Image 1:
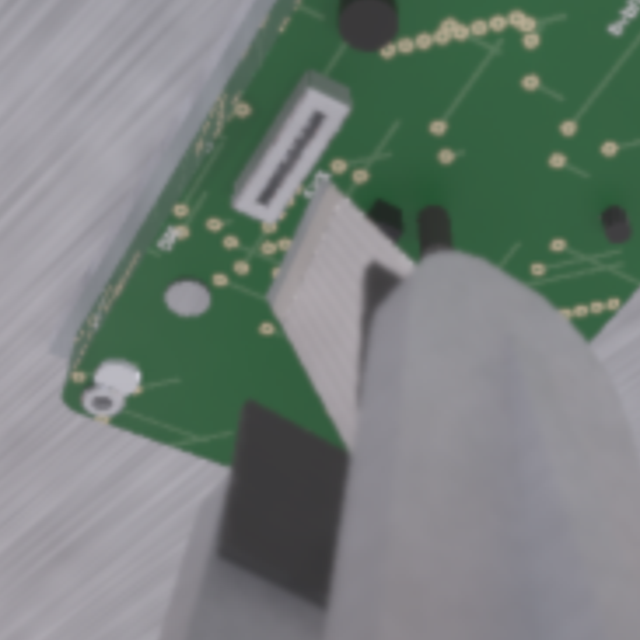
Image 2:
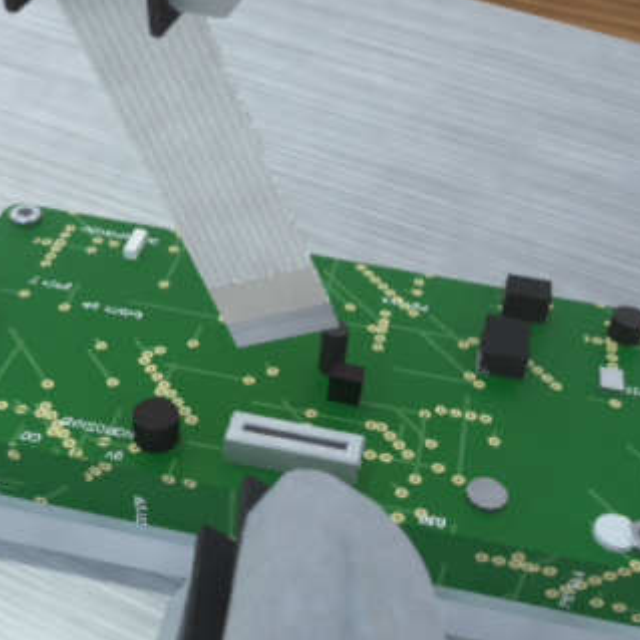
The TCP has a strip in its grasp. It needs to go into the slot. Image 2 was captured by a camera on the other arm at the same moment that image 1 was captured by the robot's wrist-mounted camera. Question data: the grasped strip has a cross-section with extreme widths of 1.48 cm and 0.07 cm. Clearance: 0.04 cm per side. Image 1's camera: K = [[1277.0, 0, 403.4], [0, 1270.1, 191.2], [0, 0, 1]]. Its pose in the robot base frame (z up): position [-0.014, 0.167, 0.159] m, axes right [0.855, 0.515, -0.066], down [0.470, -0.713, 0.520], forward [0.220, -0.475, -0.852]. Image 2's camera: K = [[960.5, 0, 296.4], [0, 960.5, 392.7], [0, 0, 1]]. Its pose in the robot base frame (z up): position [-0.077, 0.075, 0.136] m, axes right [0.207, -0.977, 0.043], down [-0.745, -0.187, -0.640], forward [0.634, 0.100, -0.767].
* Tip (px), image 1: (296,238)
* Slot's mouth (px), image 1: (290,161)
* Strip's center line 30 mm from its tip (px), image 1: (356,320)
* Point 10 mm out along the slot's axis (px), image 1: (287,208)
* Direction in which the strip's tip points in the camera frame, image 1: [-0.25, -0.21, 0.95]
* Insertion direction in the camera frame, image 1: [-0.05, -0.58, 0.82]
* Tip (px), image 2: (287,335)
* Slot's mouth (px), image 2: (295,435)
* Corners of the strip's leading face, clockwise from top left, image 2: (238,344), (339,323), (338,326), (237,347)
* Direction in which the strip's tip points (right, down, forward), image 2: [0.36, 0.73, 0.58]
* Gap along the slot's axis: 18.3 mm
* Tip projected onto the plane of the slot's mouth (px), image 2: (279,431)
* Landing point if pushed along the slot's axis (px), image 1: (300,147)
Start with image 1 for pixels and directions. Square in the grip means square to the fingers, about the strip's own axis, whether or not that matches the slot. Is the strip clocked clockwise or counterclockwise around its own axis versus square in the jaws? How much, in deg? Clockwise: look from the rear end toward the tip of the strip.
Counterclockwise, 8°
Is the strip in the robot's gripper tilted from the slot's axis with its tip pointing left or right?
Left
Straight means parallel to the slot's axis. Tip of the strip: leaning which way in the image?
Left
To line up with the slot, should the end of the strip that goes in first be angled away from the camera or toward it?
toward
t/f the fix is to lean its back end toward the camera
false
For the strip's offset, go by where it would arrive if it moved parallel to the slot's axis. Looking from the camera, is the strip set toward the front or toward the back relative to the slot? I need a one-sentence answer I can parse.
It is set toward the front.
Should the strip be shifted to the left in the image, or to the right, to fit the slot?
It should be shifted to the left.
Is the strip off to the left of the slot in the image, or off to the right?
It's off to the right.
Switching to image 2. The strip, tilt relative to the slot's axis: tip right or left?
Right
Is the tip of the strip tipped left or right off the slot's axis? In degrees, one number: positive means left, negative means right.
-25
